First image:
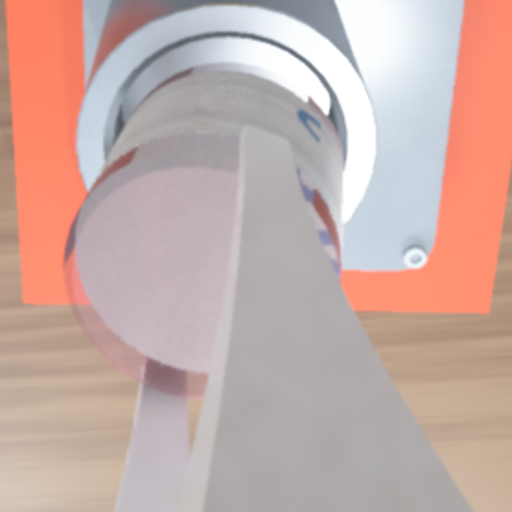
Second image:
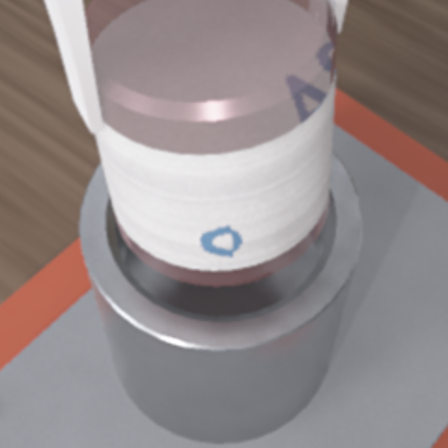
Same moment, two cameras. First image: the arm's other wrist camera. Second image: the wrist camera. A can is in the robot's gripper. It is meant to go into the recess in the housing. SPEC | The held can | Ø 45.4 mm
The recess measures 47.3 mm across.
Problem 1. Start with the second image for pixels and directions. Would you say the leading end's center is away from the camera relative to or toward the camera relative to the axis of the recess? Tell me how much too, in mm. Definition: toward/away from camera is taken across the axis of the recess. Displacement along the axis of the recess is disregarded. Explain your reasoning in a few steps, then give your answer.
The second image: leading end at (222,200), recess at (221,212)
The first image: leading end at (231,166), recess at (226,148)
Let g be the gap along the axis, d the offset away from the second image's camera, and s the offset to the right in the second image
s ≈ 0.3 mm
In the second image it looks 2.6 mm out along the axis: 0.51 g + 0.86 d = 2.6
In the first image it looks 3.7 mm out along the axis: 0.42 g - 0.7 d - 0.58 s = 3.7
Solving: g = 7.2 mm, d = -1.2 mm
Final answer: 1.2 mm toward
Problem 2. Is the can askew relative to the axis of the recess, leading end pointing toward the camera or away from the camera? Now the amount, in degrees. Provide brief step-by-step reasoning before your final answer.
Leading end at (222,200)
30 mm back along its center line: (212,100)
If it were straight, that would be at (222,115)
The difference has a component of 15.7 px away from the camera
At about 4.21 px/mm, that's 15.7 / 4.21 = 3.7 mm
Its rear end leans asin(3.7 / 30) = 7° that way, so its leading end points toward the camera
Final answer: 7° toward
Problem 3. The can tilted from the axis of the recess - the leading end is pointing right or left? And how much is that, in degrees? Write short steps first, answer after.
Leading end at (222,200)
30 mm back along its center line: (212,100)
If it were straight, that would be at (222,115)
The difference has a component of 9.3 px left
At about 5.35 px/mm, that's 9.3 / 5.35 = 1.7 mm
Its rear end leans asin(1.7 / 30) = 3° that way, so its leading end points right
Final answer: 3° right
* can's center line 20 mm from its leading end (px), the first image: (219,208)
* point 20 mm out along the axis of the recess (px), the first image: (227,192)
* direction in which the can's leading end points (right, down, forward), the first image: [0.14, -0.36, 0.92]
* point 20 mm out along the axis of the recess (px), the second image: (220,162)
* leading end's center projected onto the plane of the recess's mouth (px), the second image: (222,217)
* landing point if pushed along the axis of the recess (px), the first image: (231,151)
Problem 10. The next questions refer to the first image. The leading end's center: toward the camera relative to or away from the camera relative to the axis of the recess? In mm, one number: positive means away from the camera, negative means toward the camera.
0.8
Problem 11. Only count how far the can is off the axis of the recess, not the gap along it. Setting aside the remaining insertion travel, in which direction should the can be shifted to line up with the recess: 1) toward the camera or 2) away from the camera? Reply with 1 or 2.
1
